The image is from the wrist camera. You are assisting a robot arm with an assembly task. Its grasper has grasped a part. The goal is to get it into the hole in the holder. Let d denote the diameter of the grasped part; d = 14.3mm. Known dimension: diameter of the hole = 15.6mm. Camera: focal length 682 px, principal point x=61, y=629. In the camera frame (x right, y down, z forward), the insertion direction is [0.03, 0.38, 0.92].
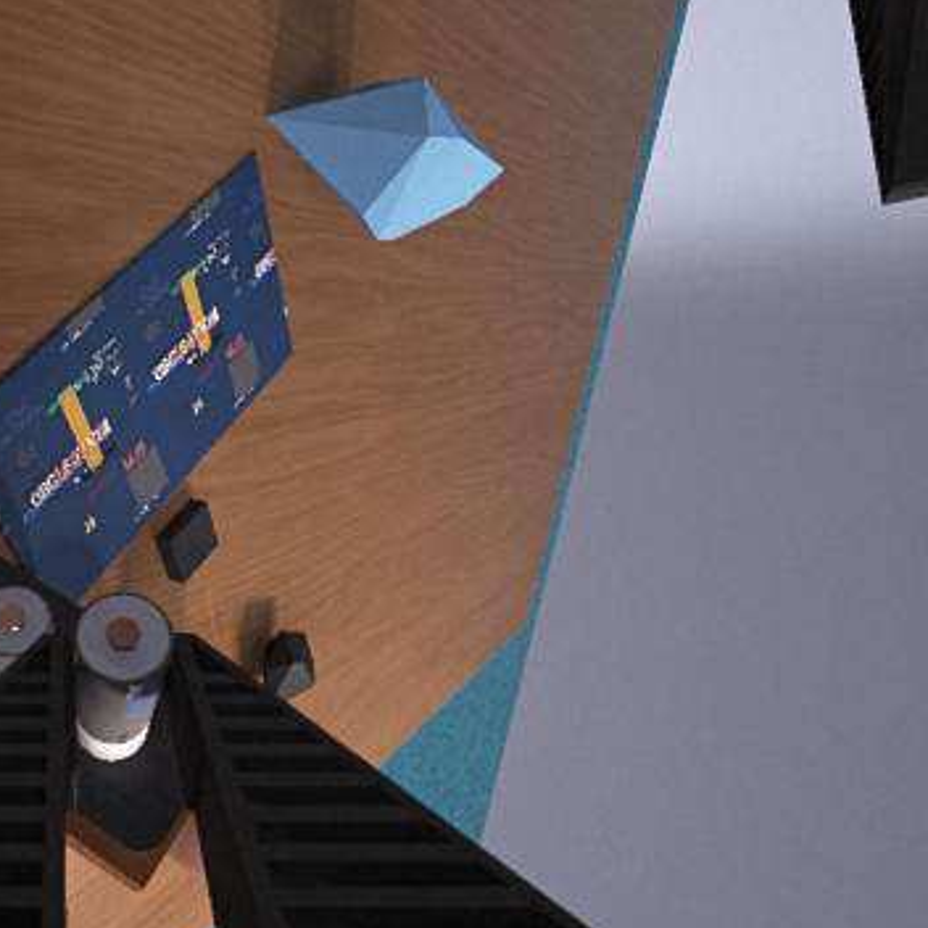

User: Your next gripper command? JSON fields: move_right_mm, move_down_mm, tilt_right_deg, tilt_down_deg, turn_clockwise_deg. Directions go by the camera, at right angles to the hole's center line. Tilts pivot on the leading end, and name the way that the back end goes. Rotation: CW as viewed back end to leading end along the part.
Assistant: {"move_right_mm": -0.1, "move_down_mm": -0.1, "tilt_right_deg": 0, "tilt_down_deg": 0, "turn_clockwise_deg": 0}
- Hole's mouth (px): x=110, y=726
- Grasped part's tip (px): x=111, y=726
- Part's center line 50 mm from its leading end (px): x=123, y=636
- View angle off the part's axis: 15 degrees
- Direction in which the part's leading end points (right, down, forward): [0.03, 0.39, 0.92]
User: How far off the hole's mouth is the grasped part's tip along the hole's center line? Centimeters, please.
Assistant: Unclear when looking along the axis: about 0.00 to 1.30 cm. A look from the side would help.
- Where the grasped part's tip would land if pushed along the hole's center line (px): x=111, y=726
